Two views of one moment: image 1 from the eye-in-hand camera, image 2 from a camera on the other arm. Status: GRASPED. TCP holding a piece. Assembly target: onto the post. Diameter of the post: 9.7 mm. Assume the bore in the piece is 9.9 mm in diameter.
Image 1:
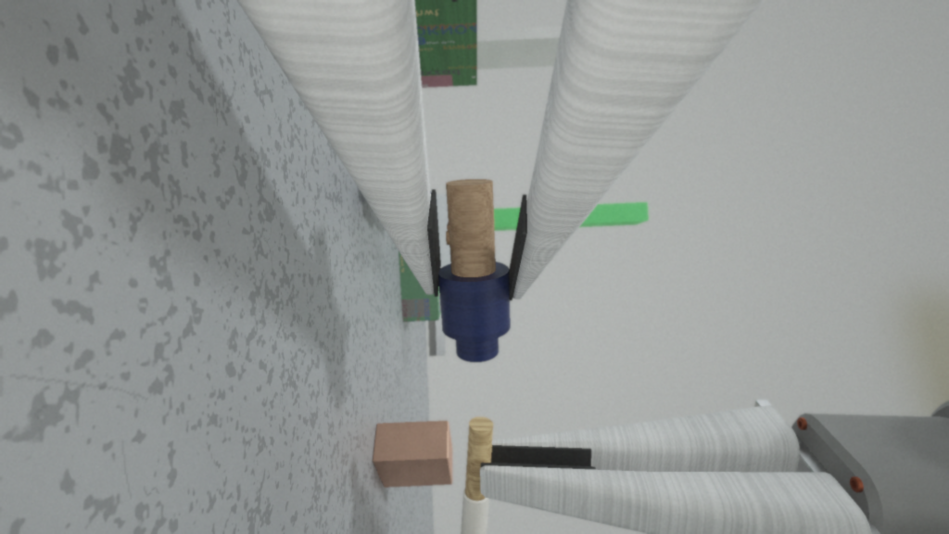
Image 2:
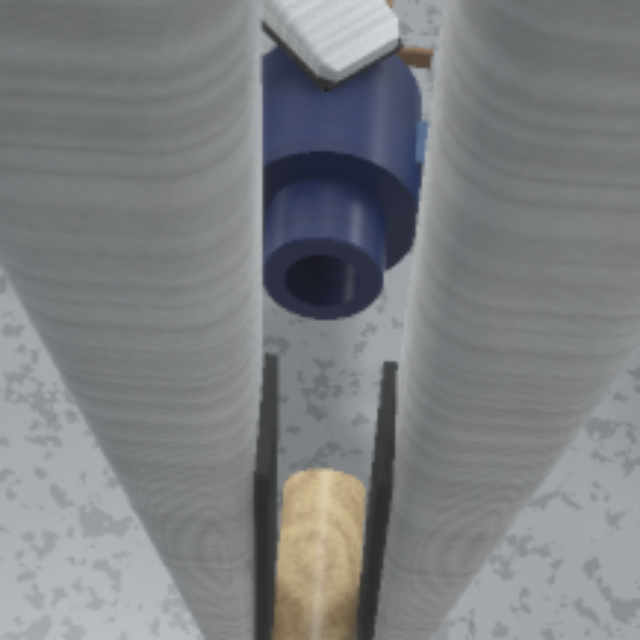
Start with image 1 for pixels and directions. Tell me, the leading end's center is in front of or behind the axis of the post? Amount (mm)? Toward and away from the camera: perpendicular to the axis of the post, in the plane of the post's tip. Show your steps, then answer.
Image 1: leading end at [477, 352], post at [481, 423]
Image 2: leading end at [322, 281], post at [324, 489]
Let g be the gap along the axis, d the offset away from image 1's camera, and s the offset to the right in image 1
s ≈ -3.2 mm
In image 1 it looks 24.9 mm out along the axis: 0.82 g + 0.57 d + 0.01 s = 24.9
In image 2 it looks -2.2 mm across the axis (right is positive): 1.0 d + 0.04 s = -2.2
Solving: g = 31.8 mm, d = -2.1 mm
Final answer: 2.1 mm in front
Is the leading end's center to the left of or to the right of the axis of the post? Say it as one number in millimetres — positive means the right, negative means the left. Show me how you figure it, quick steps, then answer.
Leading end at [477, 352], post at [481, 423]
Gap along the axis ≈ 31.8 mm
Pushed straight on, it lands at [472, 426]
Its miss has a component of 8.2 px to the left
Scale that way ≈ 2.56 px/mm
Offset = 8.2 / 2.56 = 3.2 mm
Final answer: -3.2
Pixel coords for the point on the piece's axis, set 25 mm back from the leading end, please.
[474, 289]
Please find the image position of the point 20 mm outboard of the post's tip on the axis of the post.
[484, 378]
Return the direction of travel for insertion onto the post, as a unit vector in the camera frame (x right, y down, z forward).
[-0.06, 0.95, 0.30]
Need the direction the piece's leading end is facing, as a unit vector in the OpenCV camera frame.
[0.05, 0.95, 0.30]
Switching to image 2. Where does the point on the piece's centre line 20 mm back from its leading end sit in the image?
[329, 168]
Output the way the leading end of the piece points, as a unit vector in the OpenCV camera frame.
[-0.04, 0.86, -0.50]
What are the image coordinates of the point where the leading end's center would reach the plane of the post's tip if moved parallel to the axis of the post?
[305, 500]
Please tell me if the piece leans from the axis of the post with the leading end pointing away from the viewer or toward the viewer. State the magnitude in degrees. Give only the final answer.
6 deg toward
